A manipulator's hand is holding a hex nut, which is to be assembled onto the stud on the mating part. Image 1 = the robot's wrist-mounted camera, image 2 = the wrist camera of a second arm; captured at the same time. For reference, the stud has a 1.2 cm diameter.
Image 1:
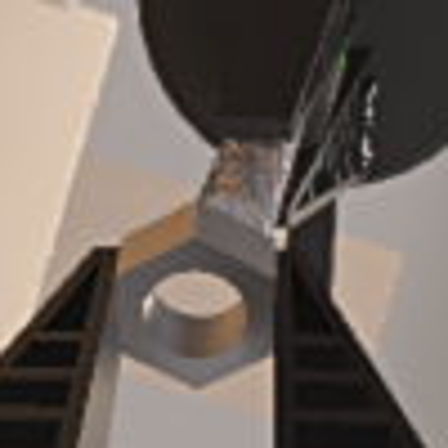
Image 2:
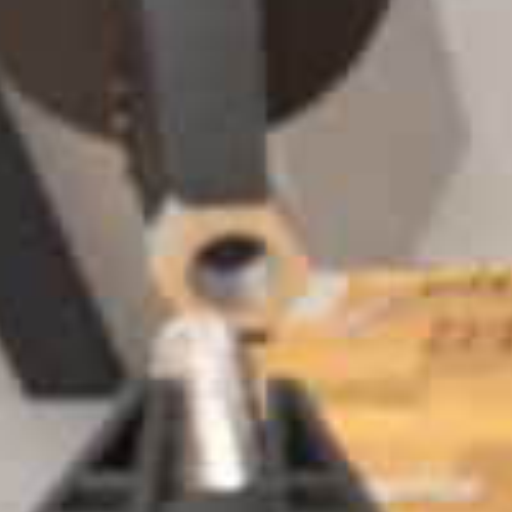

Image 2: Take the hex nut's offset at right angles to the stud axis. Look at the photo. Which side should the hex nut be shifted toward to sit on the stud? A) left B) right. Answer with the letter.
A
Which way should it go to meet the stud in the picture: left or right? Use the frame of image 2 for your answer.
Left
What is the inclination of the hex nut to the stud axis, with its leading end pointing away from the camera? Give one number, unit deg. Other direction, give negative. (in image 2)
+8
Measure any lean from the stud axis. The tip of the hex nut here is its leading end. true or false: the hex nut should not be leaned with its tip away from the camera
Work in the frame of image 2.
true
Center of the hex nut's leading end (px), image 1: (199, 274)
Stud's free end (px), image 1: (229, 231)
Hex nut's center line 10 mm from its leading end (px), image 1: (195, 315)
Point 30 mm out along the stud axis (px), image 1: (190, 342)
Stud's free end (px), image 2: (201, 355)
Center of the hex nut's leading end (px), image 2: (233, 274)
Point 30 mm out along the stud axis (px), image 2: (189, 250)
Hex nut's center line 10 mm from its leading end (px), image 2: (227, 234)
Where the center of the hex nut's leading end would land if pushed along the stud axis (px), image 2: (247, 353)
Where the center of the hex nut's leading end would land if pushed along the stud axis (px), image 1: (227, 197)
